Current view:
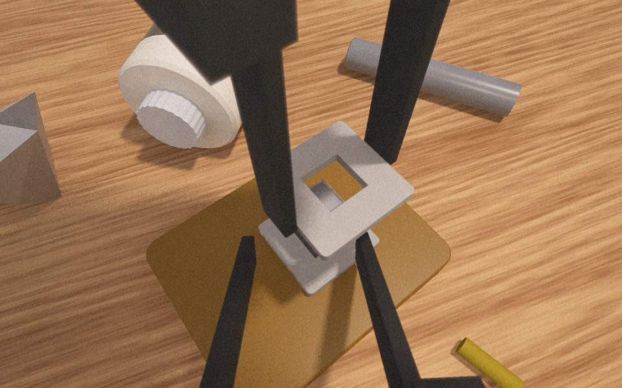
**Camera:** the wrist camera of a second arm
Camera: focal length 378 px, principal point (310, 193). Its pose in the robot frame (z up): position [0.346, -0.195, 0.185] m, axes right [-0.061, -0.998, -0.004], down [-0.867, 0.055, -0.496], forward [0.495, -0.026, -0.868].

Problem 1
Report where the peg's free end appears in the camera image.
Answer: (319, 200)
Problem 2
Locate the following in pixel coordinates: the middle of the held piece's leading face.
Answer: (333, 187)
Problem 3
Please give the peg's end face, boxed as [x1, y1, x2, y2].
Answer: [296, 181, 342, 220]
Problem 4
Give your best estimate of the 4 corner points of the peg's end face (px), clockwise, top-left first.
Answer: (296, 197), (321, 181), (342, 202), (316, 220)
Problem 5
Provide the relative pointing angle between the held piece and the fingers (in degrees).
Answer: 0
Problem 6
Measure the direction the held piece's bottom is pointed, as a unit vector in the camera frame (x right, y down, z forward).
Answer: [0.00, 0.50, 0.87]
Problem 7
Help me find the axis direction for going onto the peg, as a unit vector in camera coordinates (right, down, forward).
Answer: [0.00, 0.50, 0.87]
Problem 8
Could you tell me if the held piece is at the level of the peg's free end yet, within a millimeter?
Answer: No
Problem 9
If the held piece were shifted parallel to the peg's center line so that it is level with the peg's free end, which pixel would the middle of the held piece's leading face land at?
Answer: (332, 202)
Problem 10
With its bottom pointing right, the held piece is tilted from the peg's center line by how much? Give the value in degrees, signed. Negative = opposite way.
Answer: 0
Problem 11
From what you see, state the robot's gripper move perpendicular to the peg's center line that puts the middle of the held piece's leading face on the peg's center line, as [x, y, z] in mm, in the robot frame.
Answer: [1.1, 5.0, 0.0]
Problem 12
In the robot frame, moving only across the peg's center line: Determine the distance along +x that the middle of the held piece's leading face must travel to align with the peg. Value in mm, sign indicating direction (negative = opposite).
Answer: +1.1
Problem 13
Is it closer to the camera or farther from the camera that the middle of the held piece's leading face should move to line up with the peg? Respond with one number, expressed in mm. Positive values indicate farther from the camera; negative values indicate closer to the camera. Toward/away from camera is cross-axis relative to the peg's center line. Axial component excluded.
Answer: +0.4
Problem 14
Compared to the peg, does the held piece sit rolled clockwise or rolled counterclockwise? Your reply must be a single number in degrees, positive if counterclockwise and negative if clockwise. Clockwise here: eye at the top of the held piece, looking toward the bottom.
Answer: 0
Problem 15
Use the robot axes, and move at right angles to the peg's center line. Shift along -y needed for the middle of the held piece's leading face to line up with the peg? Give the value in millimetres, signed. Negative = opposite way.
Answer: -5.0
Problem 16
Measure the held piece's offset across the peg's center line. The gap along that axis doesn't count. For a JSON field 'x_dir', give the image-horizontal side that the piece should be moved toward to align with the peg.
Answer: left
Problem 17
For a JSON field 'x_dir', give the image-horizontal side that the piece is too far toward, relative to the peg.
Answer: right
